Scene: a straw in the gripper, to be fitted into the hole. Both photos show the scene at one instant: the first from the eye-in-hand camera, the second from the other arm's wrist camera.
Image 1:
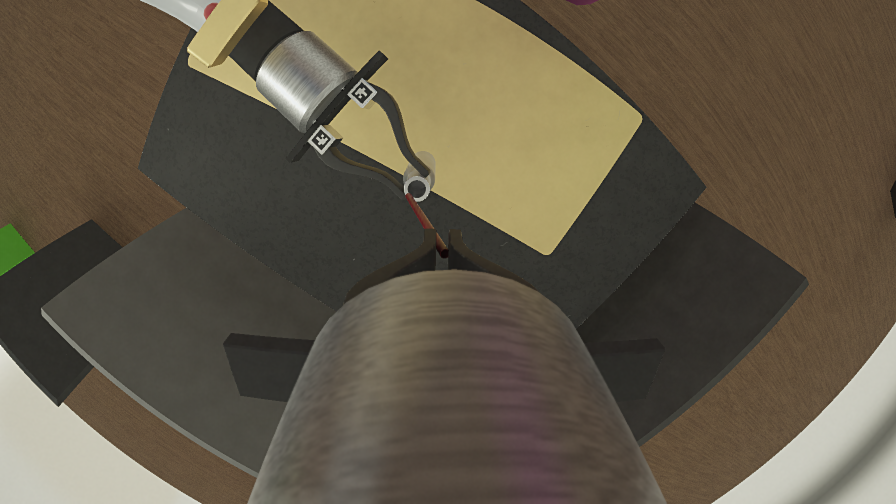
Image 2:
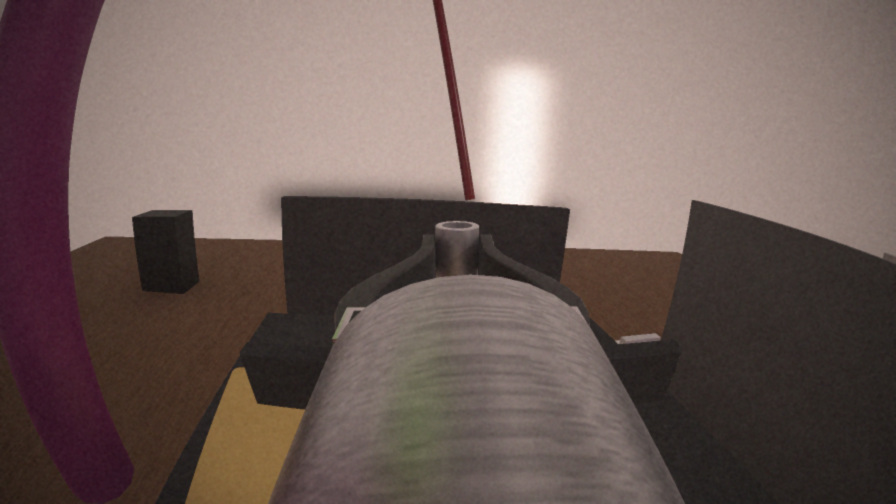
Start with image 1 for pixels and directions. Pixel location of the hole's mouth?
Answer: [416, 189]

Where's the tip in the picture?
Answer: [408, 195]

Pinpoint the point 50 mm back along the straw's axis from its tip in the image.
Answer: [419, 213]

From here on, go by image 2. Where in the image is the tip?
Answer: [470, 199]

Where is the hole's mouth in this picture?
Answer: [457, 225]

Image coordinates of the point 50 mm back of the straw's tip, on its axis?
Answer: [452, 90]

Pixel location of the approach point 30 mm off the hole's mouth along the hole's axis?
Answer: [457, 158]

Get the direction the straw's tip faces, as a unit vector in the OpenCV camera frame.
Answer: [0.15, 0.98, 0.13]

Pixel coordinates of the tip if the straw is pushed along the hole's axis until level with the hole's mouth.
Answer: [469, 226]

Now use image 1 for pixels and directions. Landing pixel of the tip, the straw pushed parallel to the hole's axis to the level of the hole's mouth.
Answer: [409, 192]

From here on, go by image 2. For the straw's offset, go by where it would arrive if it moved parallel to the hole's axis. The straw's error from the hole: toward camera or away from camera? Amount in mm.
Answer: Toward camera, 2 mm.

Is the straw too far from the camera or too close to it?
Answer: Too close to the camera, by 2 mm.

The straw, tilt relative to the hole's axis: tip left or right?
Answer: right

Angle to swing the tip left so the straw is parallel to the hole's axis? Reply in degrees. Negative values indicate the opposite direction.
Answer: 9

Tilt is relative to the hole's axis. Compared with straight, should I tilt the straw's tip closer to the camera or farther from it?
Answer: Farther from the camera.

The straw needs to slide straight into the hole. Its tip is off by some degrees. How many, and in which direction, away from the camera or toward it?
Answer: 8 degrees, toward the camera.

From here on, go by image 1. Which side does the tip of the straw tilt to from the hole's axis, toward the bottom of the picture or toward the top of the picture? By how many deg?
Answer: down, 1°
